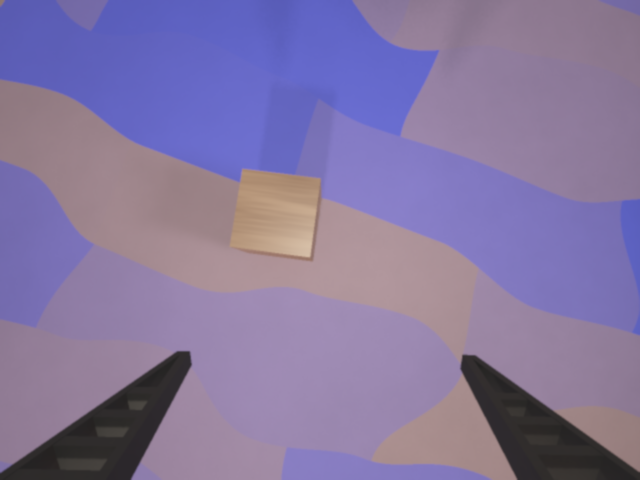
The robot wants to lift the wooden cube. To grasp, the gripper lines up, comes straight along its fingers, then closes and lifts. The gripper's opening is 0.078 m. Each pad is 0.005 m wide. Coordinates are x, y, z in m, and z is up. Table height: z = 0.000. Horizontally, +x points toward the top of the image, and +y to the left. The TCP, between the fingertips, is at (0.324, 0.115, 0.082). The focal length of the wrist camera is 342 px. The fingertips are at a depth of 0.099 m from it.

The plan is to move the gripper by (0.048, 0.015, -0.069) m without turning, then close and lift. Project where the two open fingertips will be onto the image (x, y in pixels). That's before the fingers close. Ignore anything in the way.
(218, 229) and (372, 231)

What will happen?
It's held firmly, and lifts cleanly.

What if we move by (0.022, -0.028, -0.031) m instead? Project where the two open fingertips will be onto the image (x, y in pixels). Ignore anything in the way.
(296, 280) and (499, 282)

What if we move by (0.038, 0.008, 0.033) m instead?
(99, 206) and (475, 208)

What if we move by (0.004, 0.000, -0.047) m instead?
(234, 322) and (417, 324)
